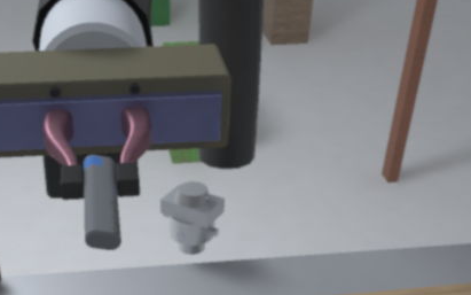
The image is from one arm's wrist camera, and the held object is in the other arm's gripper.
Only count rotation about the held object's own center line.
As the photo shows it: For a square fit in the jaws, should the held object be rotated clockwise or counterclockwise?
counterclockwise
